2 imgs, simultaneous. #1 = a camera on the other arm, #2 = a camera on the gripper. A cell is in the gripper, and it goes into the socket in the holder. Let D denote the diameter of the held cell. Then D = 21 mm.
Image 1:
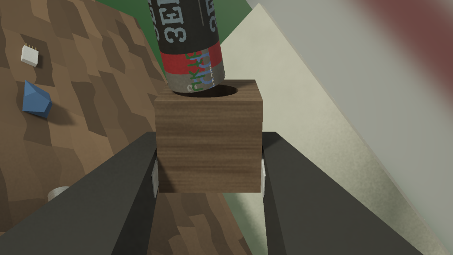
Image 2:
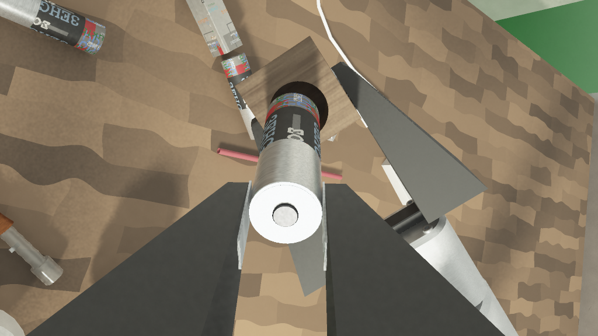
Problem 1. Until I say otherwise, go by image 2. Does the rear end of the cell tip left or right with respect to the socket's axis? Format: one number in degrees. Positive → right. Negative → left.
-0.5
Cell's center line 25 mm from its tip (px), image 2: (290, 144)
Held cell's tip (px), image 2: (292, 117)
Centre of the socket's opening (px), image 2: (298, 111)
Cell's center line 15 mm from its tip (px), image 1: (188, 41)

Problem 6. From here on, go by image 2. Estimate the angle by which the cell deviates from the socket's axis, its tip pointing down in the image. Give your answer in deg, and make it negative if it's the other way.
-15.3
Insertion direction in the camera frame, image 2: [0.01, -0.22, 0.97]

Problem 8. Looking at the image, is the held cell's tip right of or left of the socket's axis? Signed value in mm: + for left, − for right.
+2.3

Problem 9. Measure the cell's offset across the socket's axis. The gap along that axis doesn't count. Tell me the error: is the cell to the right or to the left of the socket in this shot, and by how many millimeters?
To the left, 2.3 millimeters
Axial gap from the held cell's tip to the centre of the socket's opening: 3.6 mm
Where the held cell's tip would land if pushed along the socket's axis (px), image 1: (197, 90)
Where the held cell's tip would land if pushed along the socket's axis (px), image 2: (293, 116)
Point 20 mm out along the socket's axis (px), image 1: (204, 34)
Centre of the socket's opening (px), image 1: (205, 90)

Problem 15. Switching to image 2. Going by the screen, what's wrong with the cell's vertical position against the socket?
It's low

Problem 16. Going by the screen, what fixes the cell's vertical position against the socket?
Bring it higher
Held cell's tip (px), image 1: (196, 80)
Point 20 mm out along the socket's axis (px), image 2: (298, 117)

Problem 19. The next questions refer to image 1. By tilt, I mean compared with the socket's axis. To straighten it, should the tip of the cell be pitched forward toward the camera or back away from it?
The tip should be pitched forward toward the camera.
